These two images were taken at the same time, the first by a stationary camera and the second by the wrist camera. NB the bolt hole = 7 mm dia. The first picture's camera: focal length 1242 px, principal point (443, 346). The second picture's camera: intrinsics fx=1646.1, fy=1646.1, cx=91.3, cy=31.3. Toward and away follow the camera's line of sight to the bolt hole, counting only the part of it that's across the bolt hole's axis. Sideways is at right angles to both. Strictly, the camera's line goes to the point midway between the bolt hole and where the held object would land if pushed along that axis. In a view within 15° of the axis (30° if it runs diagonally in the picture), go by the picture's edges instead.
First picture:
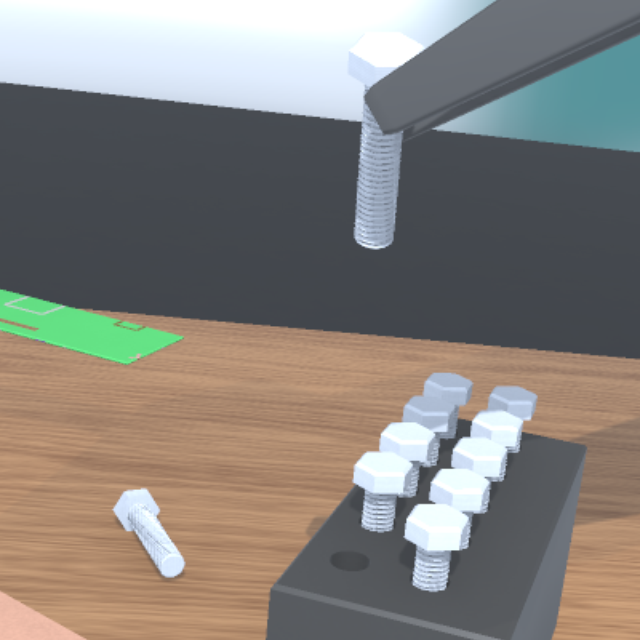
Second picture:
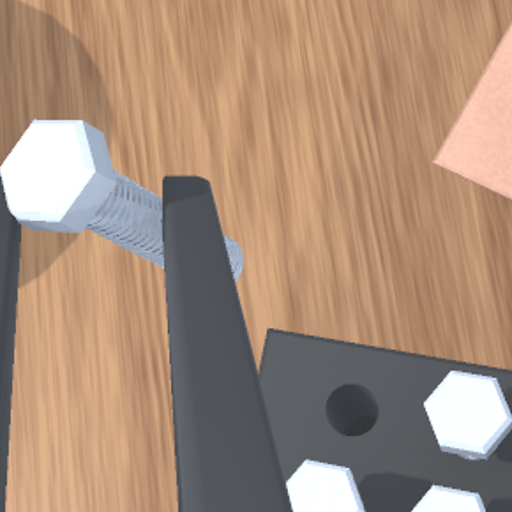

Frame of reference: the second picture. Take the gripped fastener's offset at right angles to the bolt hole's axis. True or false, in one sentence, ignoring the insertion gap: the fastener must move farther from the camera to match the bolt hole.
False, it must not move farther from the camera.

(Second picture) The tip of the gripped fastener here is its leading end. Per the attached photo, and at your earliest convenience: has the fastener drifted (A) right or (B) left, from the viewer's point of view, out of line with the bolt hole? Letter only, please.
B

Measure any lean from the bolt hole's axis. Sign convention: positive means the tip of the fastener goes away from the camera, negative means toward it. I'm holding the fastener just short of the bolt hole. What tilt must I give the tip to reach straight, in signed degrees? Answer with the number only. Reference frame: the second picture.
9.0

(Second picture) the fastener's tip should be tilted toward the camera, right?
no

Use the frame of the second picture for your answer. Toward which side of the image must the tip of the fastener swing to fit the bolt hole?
Left

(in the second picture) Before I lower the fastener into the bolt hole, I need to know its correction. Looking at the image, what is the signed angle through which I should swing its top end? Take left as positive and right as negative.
-17.3°

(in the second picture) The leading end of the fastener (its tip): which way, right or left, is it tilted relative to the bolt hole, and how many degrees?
Right, 17.3°
